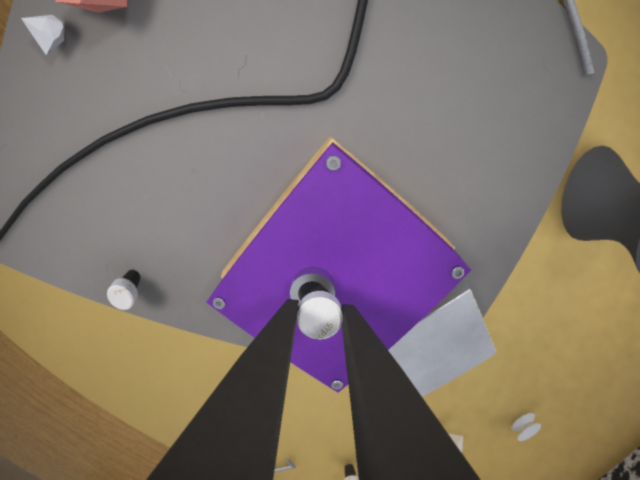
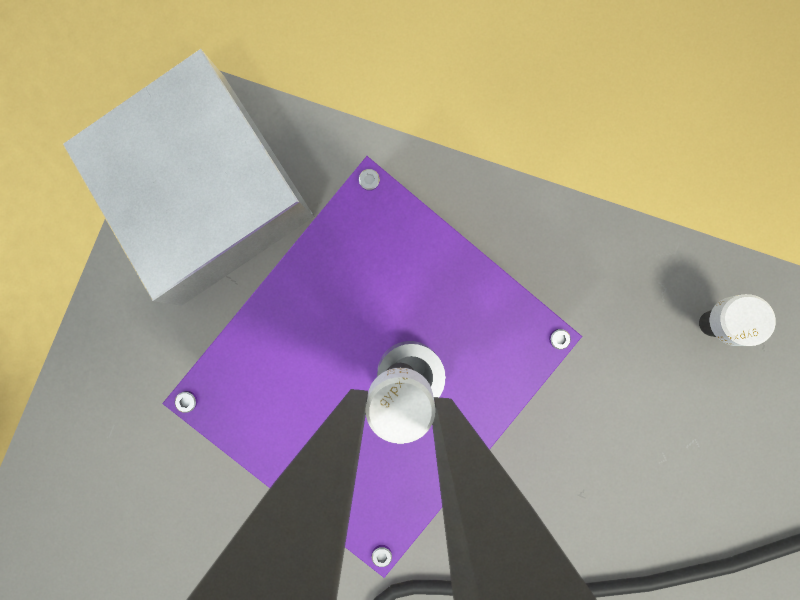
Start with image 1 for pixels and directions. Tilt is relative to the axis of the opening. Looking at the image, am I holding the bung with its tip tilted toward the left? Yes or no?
Yes
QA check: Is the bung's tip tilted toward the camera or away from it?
The tip is tilted 8.6° away from the camera.
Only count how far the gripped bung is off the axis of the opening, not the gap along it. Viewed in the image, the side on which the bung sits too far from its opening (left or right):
Right
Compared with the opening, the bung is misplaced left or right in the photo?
Right
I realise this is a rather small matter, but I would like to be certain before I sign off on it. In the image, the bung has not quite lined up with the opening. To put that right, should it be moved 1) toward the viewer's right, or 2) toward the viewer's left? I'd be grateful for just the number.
2
